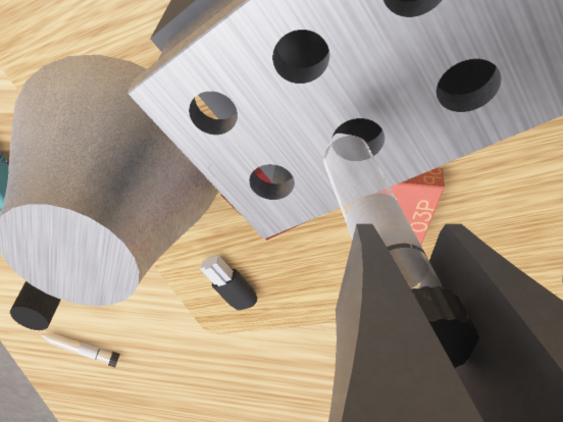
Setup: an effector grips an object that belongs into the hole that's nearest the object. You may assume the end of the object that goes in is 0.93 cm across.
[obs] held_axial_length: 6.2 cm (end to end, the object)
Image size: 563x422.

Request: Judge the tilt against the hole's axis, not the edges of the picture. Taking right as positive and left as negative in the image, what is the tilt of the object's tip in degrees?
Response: -14°
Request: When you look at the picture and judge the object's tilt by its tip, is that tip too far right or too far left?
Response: The tip is too far left.
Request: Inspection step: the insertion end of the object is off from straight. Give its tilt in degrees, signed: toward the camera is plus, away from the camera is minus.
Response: -8°
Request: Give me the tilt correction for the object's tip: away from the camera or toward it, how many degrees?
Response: Toward the camera, 8°
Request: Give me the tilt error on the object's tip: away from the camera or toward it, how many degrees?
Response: Away from the camera, 8°
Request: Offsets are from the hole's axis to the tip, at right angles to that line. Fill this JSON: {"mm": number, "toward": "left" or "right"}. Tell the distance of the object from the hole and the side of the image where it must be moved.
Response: {"mm": 4.4, "toward": "right"}
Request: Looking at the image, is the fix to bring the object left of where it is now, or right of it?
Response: The fix is to bring it right.
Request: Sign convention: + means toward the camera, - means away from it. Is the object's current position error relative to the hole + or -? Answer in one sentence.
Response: The error is +.
